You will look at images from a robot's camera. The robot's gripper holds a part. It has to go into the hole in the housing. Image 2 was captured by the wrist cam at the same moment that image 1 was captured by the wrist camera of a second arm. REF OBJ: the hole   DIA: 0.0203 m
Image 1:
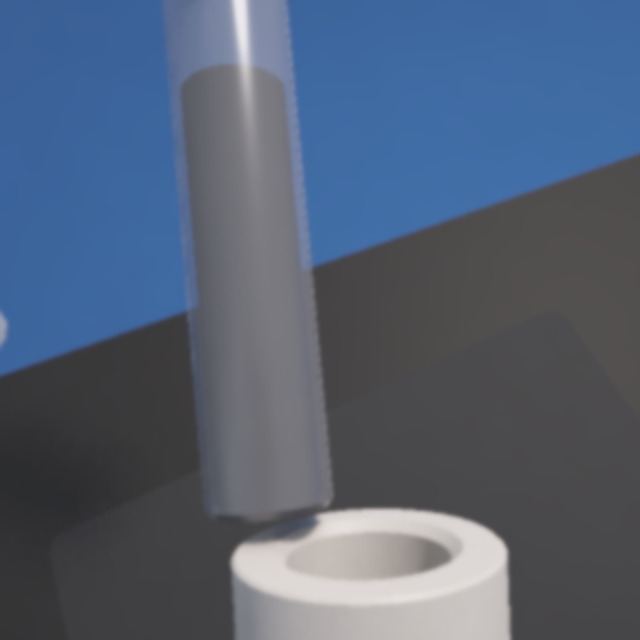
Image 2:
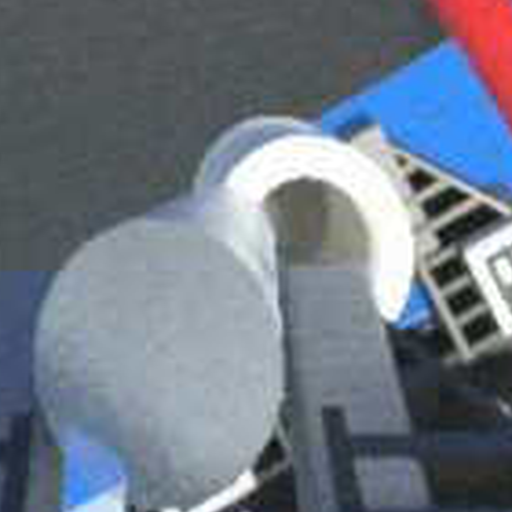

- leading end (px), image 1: x=270, y=510
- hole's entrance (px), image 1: x=367, y=544
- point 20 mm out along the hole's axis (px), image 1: x=359, y=381
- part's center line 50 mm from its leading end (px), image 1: x=238, y=148
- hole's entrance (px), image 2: x=310, y=245
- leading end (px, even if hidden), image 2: x=220, y=243
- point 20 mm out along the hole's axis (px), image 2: x=328, y=266
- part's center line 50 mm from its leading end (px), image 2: x=202, y=276
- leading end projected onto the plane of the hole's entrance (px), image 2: x=219, y=241
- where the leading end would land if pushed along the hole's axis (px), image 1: x=271, y=531

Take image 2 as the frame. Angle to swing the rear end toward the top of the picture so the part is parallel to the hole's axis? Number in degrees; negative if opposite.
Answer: -3.7

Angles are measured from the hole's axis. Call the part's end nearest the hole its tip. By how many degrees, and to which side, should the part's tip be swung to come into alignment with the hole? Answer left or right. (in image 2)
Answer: 5.1 degrees, left

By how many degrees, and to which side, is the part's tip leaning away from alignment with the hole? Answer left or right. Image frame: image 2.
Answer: 5.1 degrees, right

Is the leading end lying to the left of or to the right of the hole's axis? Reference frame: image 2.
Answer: left

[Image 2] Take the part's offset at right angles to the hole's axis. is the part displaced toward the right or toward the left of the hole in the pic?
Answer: toward the left

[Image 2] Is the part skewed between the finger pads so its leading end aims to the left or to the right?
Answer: right

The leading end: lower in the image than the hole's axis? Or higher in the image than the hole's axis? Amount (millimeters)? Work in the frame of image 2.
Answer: higher, 1 mm
